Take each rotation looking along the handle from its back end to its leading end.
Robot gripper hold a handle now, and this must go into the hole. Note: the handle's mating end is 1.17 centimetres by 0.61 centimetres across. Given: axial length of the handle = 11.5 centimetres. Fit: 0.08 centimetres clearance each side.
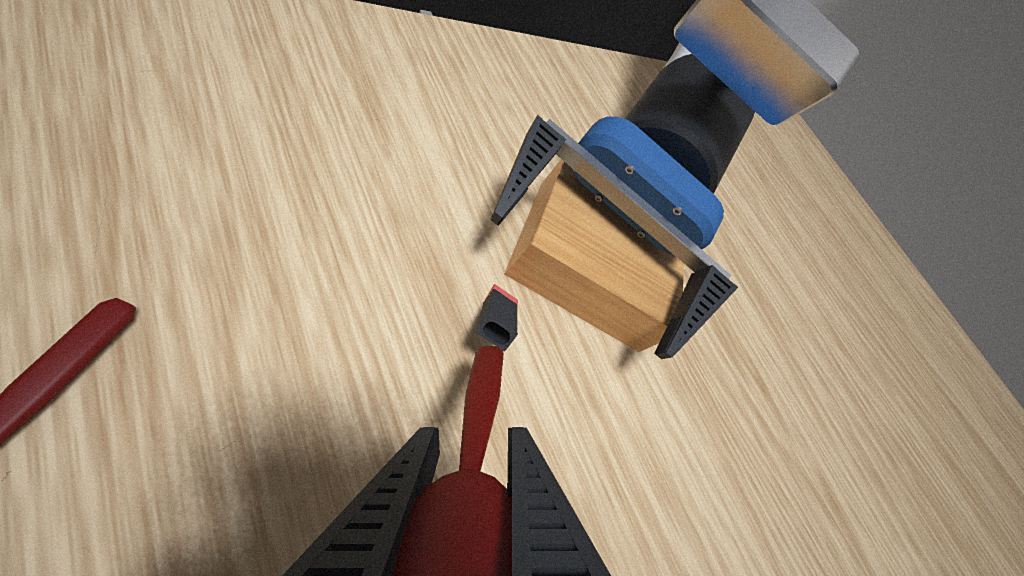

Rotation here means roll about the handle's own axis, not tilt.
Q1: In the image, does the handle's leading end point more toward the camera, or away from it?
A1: away
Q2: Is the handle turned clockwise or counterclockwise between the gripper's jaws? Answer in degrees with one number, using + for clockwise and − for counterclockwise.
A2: 0
